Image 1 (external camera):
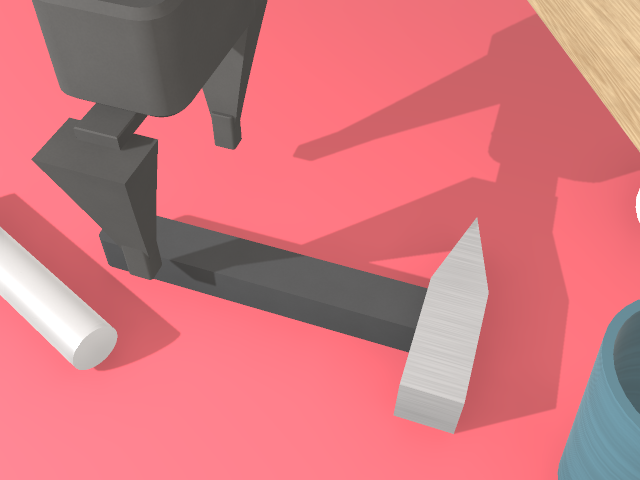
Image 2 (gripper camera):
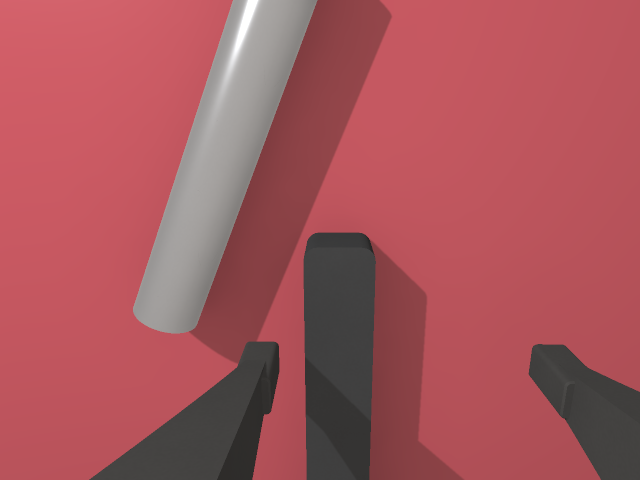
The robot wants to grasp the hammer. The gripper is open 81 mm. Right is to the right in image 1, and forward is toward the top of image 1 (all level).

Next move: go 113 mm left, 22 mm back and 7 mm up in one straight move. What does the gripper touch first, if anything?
Nothing
